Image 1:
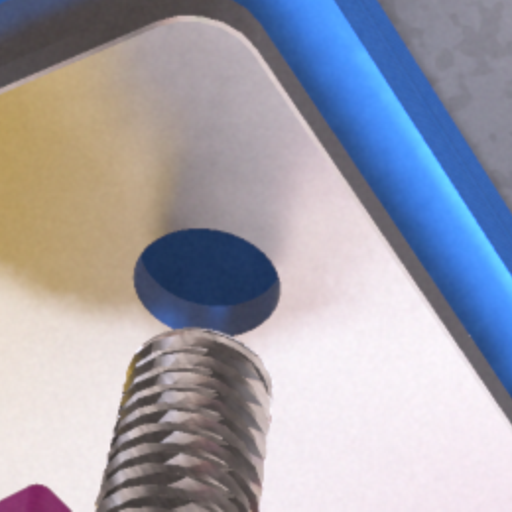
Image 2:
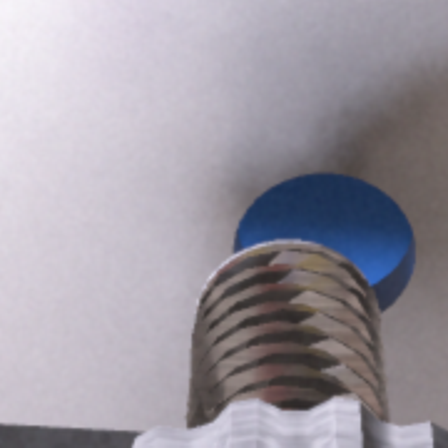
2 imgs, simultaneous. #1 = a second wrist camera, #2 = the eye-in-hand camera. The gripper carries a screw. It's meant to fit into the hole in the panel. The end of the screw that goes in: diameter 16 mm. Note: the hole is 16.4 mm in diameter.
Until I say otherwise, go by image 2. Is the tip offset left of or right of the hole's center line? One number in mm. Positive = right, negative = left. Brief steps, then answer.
Tip at (286, 315), hole at (324, 252)
Gap along the axis ≈ 10.4 mm
Pushed straight in, it lands at (290, 239)
Its miss has a component of 34.2 px left
Scale that way ≈ 11.17 px/mm
Offset = 34.2 / 11.17 = 3.1 mm
Answer: -3.1

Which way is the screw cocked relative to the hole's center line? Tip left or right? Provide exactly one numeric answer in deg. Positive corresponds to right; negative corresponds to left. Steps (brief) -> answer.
Tip at (286, 315)
10 mm back along its center line: (288, 397)
If it were straight, that would be at (281, 397)
The difference has a component of 6.0 px right
At about 12.62 px/mm, that's 6.0 / 12.62 = 0.5 mm
Its back end leans asin(0.5 / 10) = 3° that way, so its tip points left
Answer: -3

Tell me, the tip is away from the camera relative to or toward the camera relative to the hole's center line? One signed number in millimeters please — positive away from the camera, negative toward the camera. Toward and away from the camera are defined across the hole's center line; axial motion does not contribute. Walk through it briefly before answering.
Image 2: tip at (286, 315), hole at (324, 252)
Image 1: tip at (201, 380), hole at (206, 284)
Let g be the gap along the axis, d the offset away from image 2's camera, and s the offset to the right in image 2
s ≈ -3.1 mm
In image 2 it looks 5.1 mm out along the axis: 0.59 g + 0.81 d + 0.01 s = 5.1
In image 1 it looks 9.6 mm out along the axis: 0.71 g - 0.43 d - 0.55 s = 9.6
Solving: g = 10.4 mm, d = -1.2 mm
Answer: -1.2
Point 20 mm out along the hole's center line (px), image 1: (184, 433)
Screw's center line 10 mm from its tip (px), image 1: (187, 456)
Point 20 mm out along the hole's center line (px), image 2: (320, 409)
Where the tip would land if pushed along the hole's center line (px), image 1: (211, 306)

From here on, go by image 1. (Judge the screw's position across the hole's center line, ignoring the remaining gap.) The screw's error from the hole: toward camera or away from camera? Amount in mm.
Away from camera, 3.2 mm.
